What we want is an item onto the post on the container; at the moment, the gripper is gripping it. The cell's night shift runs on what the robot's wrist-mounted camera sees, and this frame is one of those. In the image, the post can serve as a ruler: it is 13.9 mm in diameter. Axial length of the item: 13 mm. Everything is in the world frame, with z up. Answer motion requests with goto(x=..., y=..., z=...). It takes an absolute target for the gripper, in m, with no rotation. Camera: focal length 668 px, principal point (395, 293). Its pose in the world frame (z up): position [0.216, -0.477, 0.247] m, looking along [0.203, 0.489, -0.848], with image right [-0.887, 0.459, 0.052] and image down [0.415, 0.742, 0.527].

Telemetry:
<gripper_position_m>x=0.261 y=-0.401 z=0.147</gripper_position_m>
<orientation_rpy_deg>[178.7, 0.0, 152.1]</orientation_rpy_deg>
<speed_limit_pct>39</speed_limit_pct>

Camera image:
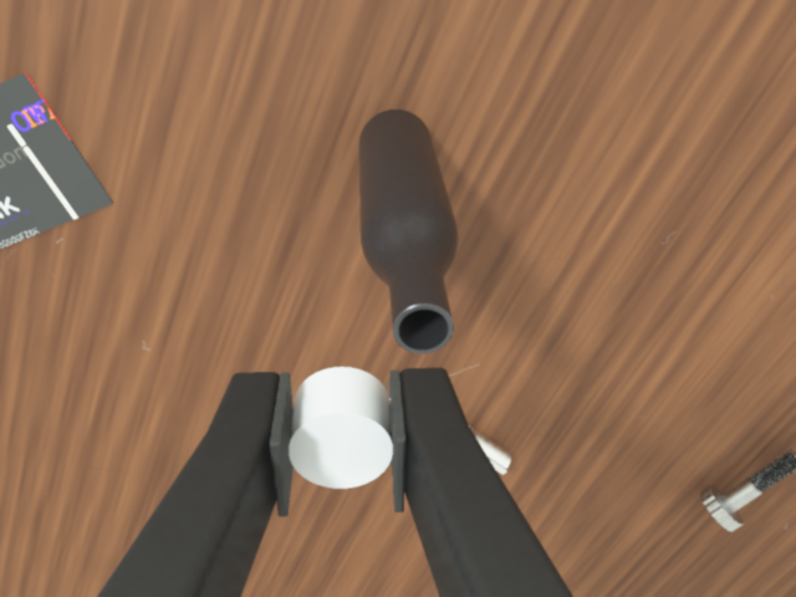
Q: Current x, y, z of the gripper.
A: x=0.261 y=-0.401 z=0.147
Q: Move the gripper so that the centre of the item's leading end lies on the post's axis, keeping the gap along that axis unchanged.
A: goto(x=0.244, y=-0.395, z=0.147)
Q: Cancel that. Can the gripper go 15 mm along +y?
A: goto(x=0.261, y=-0.386, z=0.147)
